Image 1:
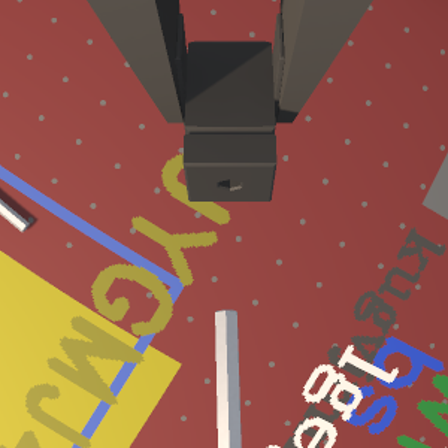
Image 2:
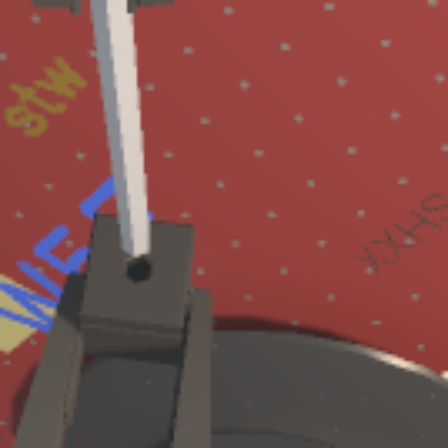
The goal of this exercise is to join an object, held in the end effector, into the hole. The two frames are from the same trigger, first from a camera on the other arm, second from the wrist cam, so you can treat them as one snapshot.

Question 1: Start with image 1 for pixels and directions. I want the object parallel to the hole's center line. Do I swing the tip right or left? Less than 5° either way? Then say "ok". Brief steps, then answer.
Tip at [226, 311]
10 mm back along its center line: [228, 381]
If it were straight, that would be at [226, 381]
The difference has a component of 1.9 px right
At about 7.37 px/mm, that's 1.9 / 7.37 = 0.3 mm
Its back end leans asin(0.3 / 10) = 2° that way, so its tip points left
So: ok

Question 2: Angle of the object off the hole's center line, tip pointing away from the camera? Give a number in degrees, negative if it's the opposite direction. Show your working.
Tip at [226, 311]
10 mm back along its center line: [228, 381]
If it were straight, that would be at [226, 381]
The difference has a component of 0.0 px away from the camera
At about 0.82 px/mm, that's 0.0 / 0.82 = 0.0 mm
Its back end leans asin(0.0 / 10) = 0° that way
So: 0

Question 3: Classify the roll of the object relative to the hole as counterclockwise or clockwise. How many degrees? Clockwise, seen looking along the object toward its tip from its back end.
Unclear from this view: somewhere between 8° clockwise and 20° counterclockwise. A closer look or another angle would help.

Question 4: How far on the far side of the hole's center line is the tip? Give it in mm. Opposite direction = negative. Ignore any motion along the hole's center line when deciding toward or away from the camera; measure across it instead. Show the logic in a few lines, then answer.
Image 1: tip at [226, 311], hole at [229, 185]
Image 2: tip at [136, 244], hole at [137, 268]
Let g be the gap along the axis, d the offset away from image 1's camera, and s the offset to the right in image 1
s ≈ -0.5 mm
In image 1 it looks 18.0 mm out along the axis: 0.91 g + 0.41 d = 18.0
In image 2 it looks 2.9 mm out along the axis: 0.3 g + 0.94 d + 0.16 s = 2.9
Solving: g = 21.4 mm, d = -3.7 mm
So: -3.7
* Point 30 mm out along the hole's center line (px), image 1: [229, 375]
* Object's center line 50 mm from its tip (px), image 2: [117, 63]
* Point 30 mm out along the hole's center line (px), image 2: [135, 191]
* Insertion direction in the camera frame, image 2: [0.02, 0.50, 0.87]
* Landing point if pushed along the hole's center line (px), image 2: [137, 293]
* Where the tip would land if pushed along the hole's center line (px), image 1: [226, 175]
